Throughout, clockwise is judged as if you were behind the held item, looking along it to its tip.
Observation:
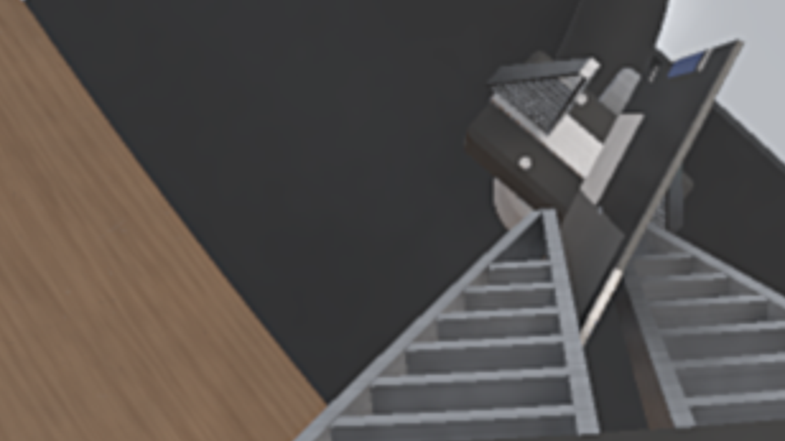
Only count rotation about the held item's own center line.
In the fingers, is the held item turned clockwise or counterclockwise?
Clockwise
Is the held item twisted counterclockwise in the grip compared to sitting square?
No
